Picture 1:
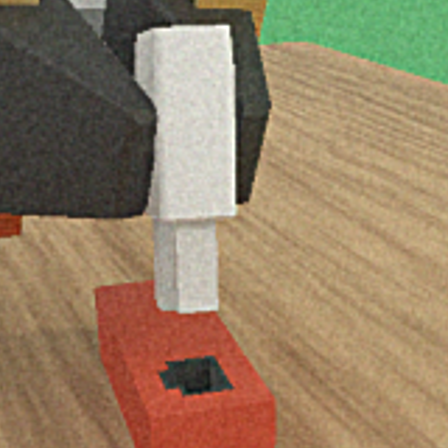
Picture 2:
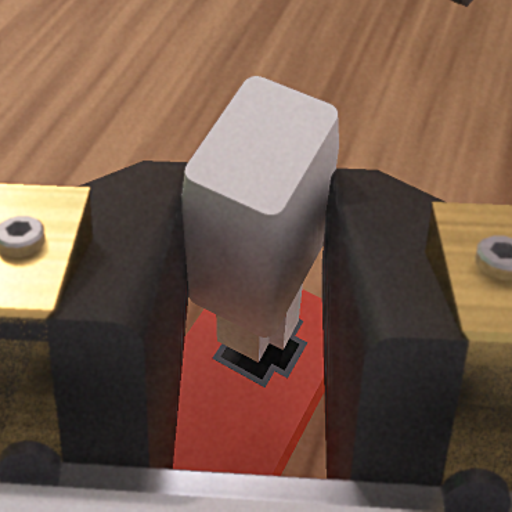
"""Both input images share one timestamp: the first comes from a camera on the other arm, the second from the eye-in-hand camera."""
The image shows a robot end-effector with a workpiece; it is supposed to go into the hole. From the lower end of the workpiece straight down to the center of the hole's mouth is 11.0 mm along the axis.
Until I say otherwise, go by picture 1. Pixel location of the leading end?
(190, 306)
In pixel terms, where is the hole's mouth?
(199, 375)
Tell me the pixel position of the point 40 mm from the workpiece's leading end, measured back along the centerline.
(181, 49)
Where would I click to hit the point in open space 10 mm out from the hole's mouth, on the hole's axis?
(197, 321)
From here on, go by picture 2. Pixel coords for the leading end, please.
(256, 319)
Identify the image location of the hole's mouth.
(259, 339)
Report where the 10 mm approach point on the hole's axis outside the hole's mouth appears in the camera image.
(269, 301)
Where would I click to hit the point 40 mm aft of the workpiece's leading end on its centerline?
(262, 155)
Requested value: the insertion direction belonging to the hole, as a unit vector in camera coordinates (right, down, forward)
[-0.10, 0.74, 0.66]
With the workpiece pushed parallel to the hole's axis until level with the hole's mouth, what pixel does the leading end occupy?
(245, 360)
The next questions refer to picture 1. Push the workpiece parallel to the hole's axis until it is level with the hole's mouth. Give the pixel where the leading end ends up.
(192, 364)
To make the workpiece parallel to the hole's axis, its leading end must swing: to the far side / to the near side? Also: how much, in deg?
far side, 11.5°
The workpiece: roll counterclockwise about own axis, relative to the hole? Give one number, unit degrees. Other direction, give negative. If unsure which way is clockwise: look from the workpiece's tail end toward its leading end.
0.3
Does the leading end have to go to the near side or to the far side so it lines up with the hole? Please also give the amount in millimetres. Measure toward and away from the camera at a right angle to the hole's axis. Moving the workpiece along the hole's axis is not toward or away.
near side, 4.4 mm
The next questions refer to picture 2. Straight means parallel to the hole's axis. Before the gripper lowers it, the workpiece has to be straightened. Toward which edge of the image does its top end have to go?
Right
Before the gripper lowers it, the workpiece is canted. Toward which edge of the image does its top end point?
Left
